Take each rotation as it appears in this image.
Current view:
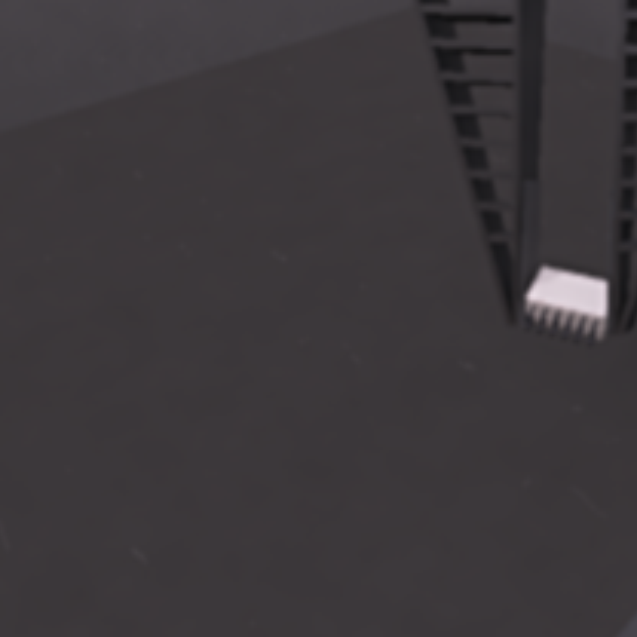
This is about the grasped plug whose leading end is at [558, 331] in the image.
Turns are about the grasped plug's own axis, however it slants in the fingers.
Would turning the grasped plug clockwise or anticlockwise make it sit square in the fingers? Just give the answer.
anticlockwise
